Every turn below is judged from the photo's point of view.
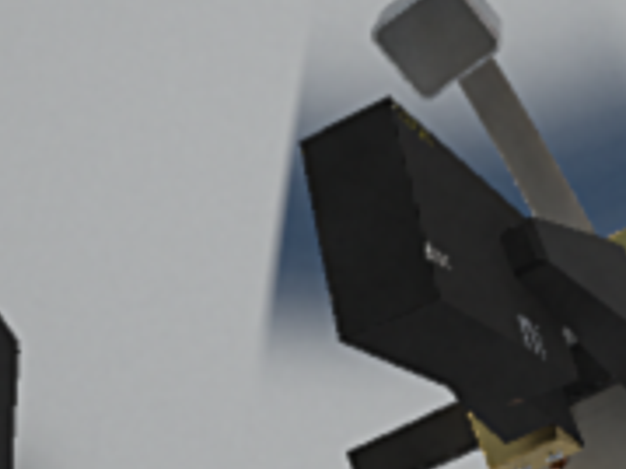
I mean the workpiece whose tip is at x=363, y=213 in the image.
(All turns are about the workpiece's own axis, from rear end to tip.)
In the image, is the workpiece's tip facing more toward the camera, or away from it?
toward
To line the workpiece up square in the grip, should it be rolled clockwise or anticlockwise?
anticlockwise
